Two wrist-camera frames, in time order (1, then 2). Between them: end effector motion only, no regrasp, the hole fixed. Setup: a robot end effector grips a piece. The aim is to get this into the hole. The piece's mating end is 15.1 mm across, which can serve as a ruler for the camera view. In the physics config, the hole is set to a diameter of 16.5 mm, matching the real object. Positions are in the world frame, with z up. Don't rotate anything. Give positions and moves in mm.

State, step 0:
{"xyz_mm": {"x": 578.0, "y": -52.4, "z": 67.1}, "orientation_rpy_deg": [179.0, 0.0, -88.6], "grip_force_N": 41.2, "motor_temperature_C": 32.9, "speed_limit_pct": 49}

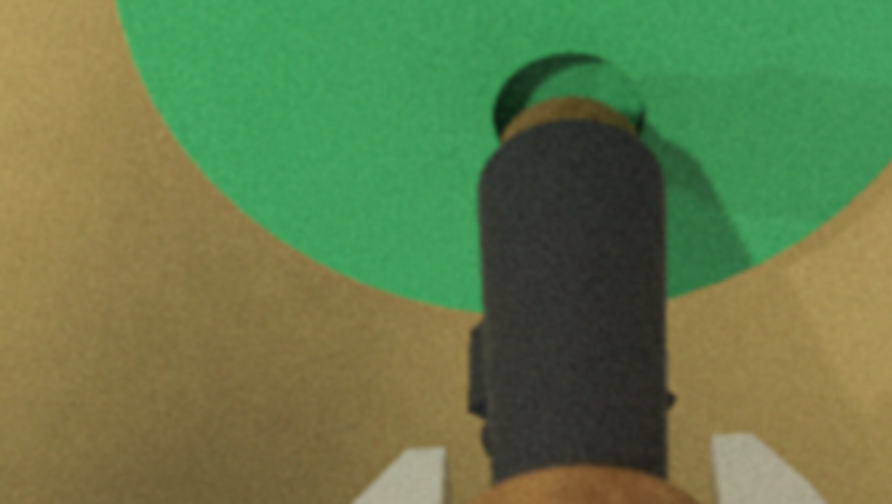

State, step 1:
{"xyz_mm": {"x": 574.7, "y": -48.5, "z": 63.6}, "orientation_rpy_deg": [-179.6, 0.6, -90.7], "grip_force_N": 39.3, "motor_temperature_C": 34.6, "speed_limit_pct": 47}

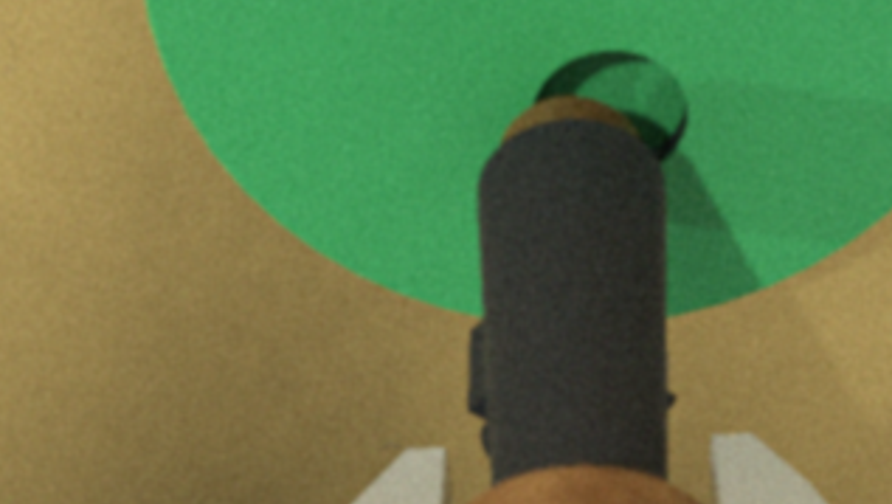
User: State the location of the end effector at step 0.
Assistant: {"x": 578.0, "y": -52.4, "z": 67.1}

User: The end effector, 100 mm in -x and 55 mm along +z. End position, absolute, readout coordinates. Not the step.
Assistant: {"x": 474.7, "y": -48.5, "z": 118.6}
